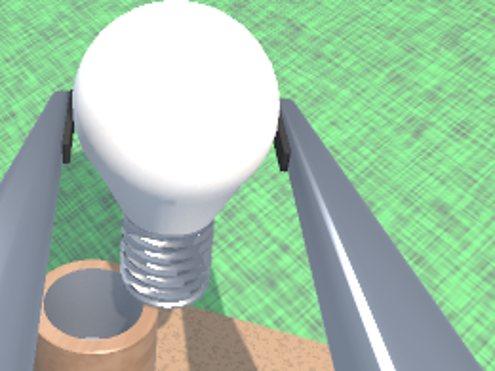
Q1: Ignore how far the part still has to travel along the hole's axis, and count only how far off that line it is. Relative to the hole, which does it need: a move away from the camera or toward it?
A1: toward
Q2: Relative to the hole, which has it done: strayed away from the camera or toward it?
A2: away
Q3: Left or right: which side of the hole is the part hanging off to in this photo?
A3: right
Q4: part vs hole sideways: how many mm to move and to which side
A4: 20 mm, left
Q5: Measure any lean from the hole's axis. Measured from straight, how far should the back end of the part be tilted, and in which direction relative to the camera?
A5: 3°, away from the camera
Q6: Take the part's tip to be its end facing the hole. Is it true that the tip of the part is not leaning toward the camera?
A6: Yes
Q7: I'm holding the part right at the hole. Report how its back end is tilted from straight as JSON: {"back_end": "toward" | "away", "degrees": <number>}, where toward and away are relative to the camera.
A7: {"back_end": "toward", "degrees": 3}
